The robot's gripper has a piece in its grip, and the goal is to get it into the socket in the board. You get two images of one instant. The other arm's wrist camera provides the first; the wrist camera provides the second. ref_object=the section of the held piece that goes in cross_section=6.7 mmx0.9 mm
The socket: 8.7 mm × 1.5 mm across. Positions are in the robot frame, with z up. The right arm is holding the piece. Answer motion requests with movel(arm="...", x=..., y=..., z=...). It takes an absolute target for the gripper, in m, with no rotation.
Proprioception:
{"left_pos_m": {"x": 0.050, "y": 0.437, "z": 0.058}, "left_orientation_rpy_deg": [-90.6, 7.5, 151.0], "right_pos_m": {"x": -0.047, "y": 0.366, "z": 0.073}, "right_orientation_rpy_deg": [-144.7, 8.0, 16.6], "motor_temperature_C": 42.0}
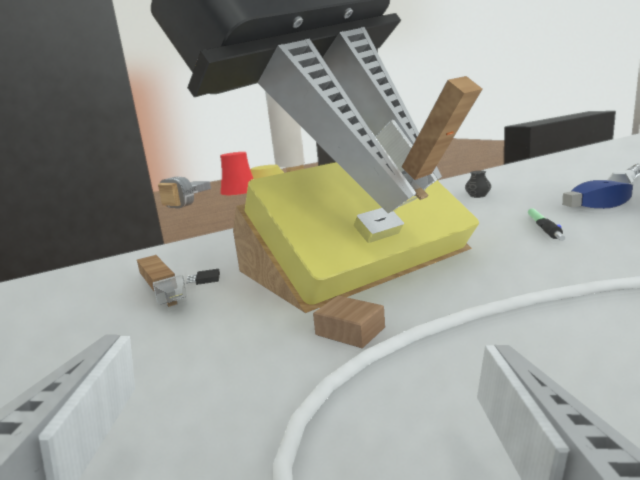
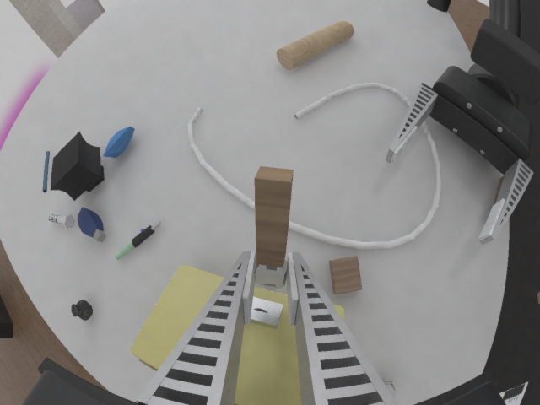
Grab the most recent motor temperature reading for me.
42.0 C
